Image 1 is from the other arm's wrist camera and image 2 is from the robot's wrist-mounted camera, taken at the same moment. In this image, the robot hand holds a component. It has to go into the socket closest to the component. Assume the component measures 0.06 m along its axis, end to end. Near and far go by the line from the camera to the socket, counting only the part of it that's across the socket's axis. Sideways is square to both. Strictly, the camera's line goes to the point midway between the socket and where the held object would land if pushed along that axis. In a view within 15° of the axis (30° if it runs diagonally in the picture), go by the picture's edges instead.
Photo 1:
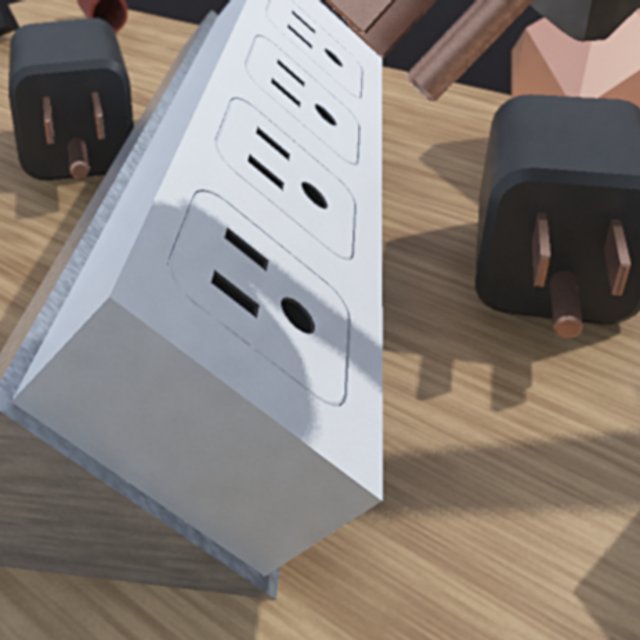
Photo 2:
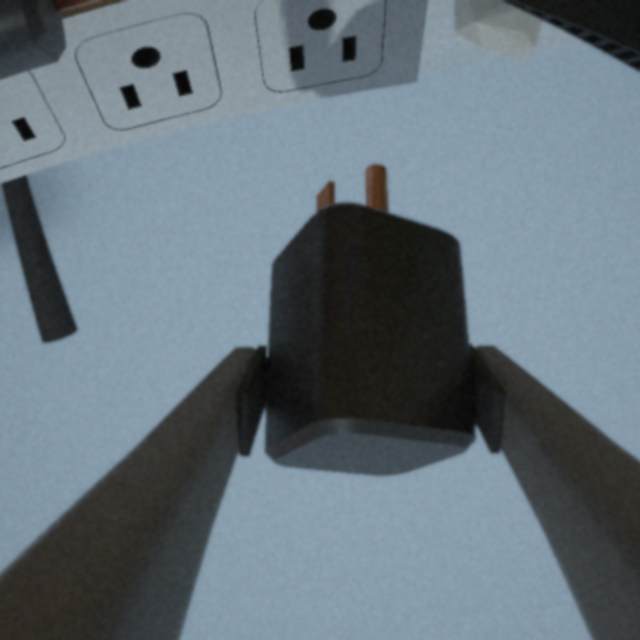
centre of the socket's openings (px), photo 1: (268, 291)
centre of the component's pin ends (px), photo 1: (383, 58)
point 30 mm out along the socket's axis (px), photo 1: (423, 149)
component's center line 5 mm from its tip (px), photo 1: (414, 25)
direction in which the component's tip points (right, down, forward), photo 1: [-0.65, 0.69, 0.33]
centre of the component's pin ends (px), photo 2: (362, 183)
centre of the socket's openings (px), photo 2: (322, 38)
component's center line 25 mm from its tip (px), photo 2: (364, 284)
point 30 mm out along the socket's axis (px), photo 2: (356, 131)
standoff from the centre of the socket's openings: 0.0350 m
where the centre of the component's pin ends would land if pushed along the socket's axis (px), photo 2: (325, 73)
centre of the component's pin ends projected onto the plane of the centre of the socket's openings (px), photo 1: (203, 242)

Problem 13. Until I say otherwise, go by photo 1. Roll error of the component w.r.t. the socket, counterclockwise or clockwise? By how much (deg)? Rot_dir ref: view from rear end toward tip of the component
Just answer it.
28° clockwise

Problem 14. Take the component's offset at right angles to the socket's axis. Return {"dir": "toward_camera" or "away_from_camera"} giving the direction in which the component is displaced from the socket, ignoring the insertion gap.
{"dir": "toward_camera"}

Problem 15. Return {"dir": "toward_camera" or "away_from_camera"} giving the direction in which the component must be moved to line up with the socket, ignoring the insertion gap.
{"dir": "away_from_camera"}

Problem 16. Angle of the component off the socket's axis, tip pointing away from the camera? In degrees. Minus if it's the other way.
-14

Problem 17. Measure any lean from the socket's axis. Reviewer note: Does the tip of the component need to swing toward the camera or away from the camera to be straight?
The tip needs to swing 14° away from the camera.
